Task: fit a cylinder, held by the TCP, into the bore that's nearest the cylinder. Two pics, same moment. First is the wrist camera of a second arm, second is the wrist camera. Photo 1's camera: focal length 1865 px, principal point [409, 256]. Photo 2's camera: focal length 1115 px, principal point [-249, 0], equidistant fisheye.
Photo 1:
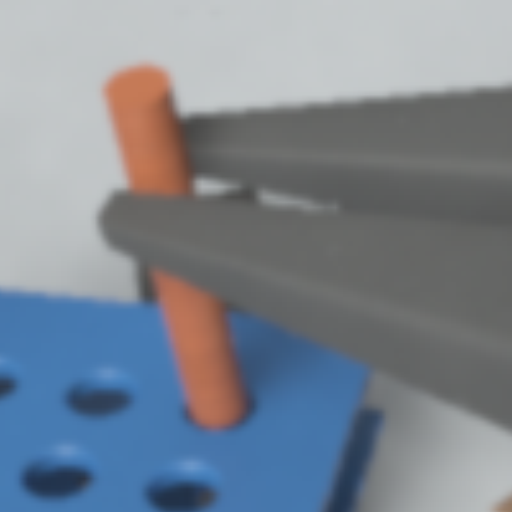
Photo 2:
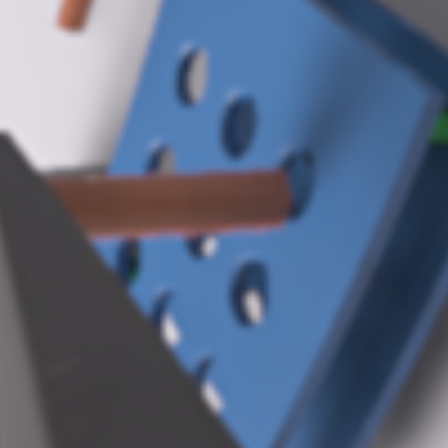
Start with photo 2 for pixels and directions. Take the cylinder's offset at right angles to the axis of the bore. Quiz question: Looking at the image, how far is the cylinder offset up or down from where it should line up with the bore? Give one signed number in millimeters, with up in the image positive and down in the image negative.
-2.0 mm

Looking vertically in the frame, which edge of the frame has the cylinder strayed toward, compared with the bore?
The bottom edge

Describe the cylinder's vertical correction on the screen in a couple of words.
Move it up

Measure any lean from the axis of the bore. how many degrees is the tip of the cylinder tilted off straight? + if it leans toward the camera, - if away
+8°

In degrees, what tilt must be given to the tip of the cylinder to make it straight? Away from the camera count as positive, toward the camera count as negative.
+8°

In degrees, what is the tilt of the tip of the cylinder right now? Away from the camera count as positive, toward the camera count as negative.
-8°

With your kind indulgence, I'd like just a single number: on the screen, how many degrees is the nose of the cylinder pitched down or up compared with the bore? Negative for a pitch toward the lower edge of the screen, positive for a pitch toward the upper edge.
+6°

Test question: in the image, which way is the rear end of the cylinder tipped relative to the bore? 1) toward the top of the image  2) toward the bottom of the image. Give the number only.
2
